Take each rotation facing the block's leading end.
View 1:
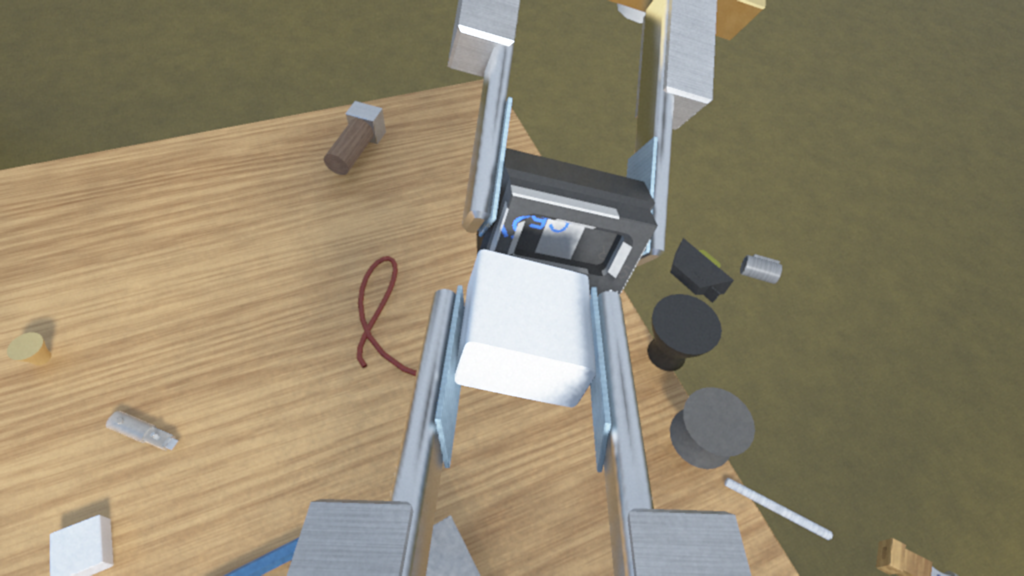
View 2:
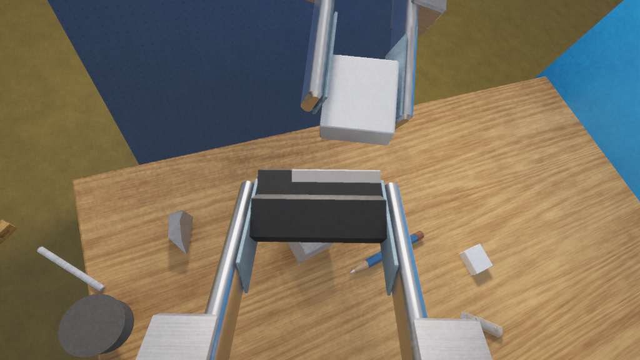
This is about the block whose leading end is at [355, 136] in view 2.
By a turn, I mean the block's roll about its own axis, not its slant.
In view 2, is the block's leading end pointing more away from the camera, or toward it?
toward

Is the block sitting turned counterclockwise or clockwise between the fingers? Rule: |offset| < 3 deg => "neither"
counterclockwise
